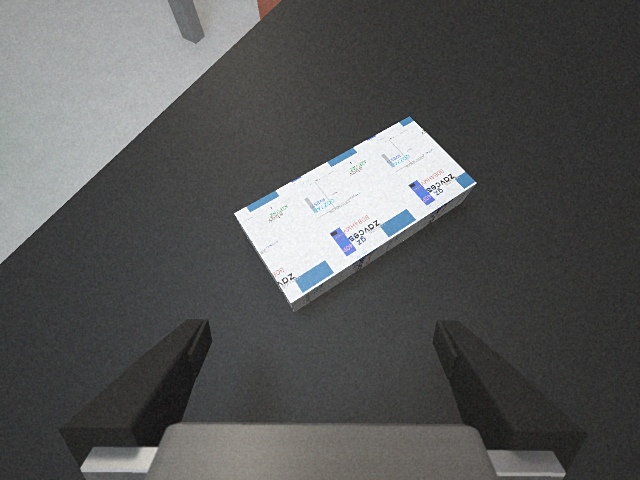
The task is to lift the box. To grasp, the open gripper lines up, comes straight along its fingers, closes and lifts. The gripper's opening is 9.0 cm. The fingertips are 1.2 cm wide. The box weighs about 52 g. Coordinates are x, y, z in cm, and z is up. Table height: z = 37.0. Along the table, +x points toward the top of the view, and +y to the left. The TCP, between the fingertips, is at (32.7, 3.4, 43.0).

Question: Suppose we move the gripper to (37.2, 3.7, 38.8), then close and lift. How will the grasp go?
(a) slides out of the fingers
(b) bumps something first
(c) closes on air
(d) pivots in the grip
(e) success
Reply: a

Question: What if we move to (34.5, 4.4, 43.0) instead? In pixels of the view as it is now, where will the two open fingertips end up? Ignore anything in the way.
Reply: (192, 287) and (404, 288)

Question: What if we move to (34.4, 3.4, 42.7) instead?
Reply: (218, 291) and (426, 292)
